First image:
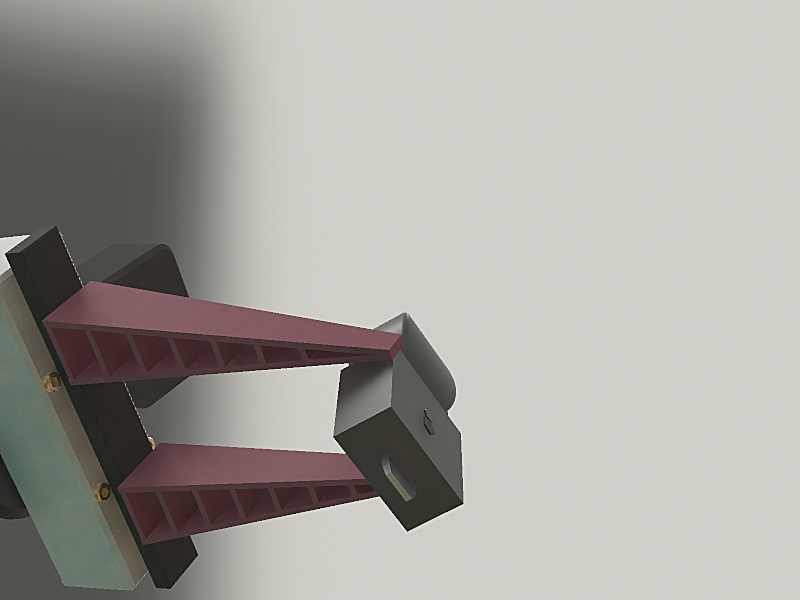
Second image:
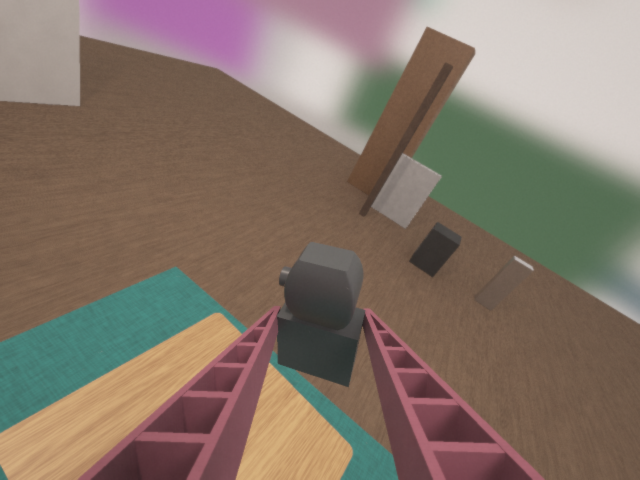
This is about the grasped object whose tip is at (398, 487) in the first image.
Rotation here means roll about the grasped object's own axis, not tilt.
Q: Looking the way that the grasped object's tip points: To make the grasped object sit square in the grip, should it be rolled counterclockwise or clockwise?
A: counterclockwise
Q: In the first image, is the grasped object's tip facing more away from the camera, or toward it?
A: toward
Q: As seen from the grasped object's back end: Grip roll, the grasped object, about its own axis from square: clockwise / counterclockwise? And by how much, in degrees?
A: clockwise, 16°
